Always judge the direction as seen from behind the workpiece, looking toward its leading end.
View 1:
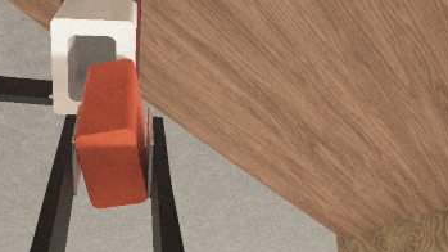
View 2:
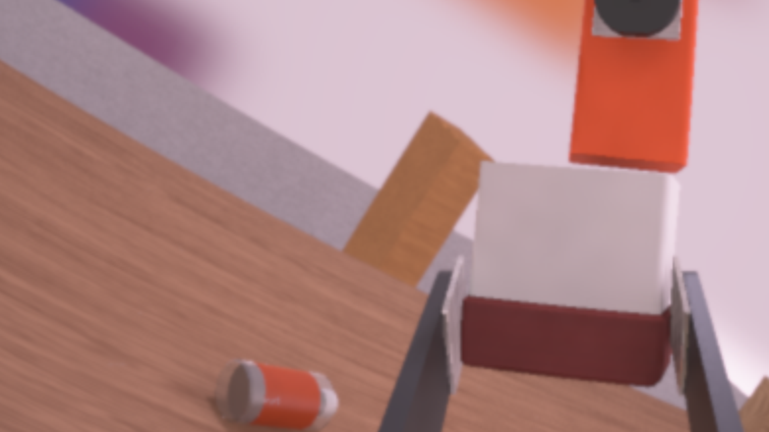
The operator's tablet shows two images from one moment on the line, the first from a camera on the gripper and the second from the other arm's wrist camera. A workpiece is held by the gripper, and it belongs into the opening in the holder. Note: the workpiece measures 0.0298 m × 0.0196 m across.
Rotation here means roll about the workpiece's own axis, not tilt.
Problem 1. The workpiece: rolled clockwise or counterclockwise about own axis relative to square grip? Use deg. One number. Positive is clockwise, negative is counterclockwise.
-12
